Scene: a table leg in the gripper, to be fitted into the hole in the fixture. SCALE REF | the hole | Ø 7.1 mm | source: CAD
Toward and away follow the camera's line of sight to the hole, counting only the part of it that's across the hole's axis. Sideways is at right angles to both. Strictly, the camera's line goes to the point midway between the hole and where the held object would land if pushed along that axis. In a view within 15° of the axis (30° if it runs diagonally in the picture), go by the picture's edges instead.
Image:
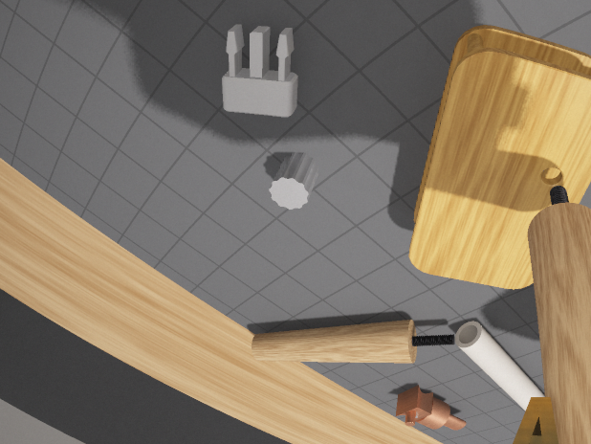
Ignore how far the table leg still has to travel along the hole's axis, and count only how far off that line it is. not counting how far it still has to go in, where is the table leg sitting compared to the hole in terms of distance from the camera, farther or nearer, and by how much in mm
farther, 7 mm
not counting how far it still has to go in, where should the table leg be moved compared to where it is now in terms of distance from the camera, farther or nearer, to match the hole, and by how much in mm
nearer, 7 mm
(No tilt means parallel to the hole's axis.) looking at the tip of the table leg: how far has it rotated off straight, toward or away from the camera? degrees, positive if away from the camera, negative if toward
+3.5°
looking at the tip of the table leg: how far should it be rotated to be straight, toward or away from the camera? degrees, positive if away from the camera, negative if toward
-3.5°
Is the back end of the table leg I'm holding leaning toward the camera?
Yes.
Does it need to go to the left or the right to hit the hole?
left
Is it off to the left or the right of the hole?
right
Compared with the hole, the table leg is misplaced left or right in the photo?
Right
